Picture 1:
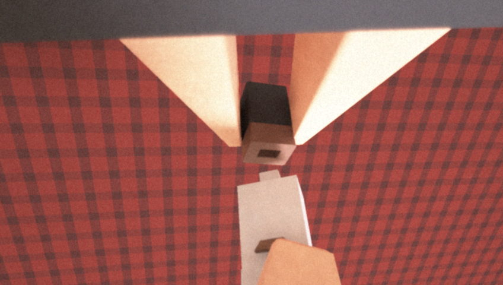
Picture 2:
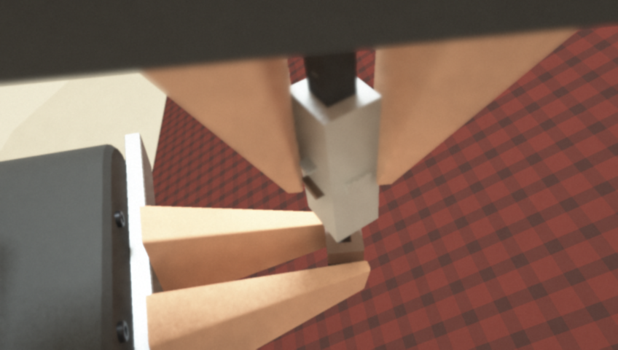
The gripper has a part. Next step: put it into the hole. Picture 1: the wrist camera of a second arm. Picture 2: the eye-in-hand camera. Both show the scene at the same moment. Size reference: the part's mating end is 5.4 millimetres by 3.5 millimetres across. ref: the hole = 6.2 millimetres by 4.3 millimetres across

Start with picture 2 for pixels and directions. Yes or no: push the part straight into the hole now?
No. Twist the part 28 degrees clockwise, as seen from its tail end. Then push it straight in.
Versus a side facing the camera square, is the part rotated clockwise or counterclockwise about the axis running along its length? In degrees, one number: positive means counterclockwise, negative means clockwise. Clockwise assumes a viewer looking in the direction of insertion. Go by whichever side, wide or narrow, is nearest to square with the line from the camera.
30
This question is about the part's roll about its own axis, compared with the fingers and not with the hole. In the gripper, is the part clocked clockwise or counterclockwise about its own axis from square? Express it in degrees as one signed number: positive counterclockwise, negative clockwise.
28
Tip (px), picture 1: (269,173)
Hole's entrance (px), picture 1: (268,154)
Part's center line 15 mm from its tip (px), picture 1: (275,223)
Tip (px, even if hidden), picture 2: (343,223)
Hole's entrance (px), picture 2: (343,233)
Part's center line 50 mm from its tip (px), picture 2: (332,93)
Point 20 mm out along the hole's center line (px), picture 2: (342,195)
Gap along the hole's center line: 6.7 mm
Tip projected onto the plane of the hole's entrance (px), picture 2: (343,234)
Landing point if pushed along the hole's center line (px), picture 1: (267,154)
